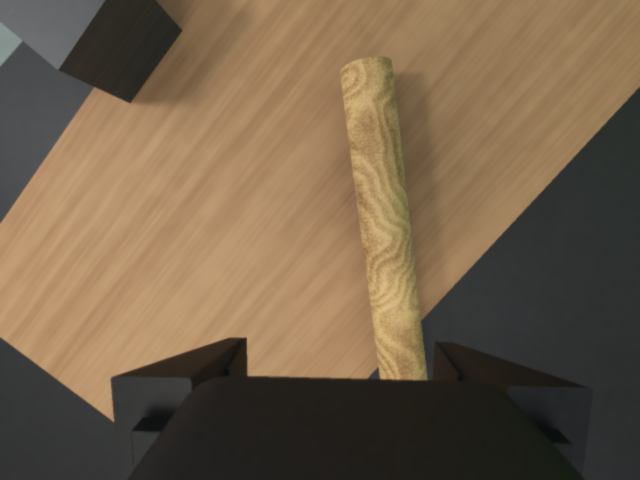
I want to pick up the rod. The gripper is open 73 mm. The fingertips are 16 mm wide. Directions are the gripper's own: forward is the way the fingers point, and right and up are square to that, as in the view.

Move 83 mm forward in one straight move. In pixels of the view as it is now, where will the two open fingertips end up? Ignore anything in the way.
(279, 293) and (392, 295)

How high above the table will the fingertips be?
22 mm

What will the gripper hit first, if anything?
The rod
